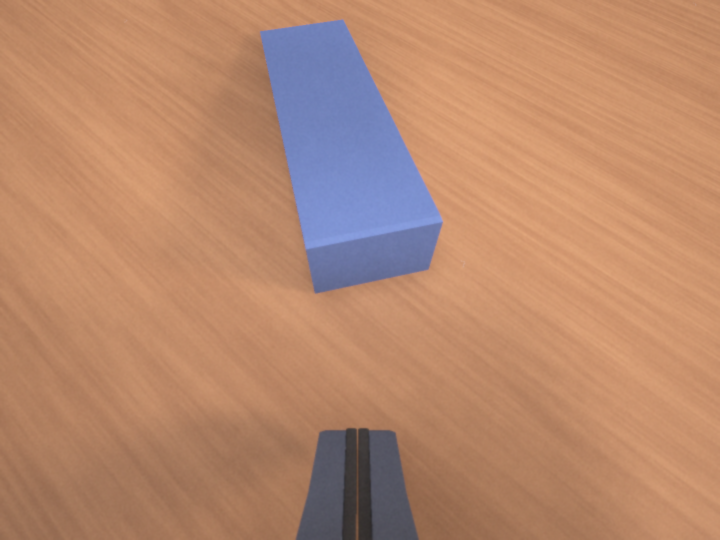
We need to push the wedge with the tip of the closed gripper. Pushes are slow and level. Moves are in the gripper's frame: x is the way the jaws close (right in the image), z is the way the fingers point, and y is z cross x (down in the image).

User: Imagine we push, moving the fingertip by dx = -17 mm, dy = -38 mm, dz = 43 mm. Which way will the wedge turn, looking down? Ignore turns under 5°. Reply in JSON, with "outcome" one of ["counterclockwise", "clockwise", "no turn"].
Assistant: {"outcome": "clockwise"}

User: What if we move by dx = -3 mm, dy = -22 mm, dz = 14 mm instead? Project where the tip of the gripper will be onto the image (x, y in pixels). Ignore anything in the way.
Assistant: (345, 323)

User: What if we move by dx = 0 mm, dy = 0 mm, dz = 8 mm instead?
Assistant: (357, 417)

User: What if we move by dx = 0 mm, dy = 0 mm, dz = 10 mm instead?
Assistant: (357, 411)
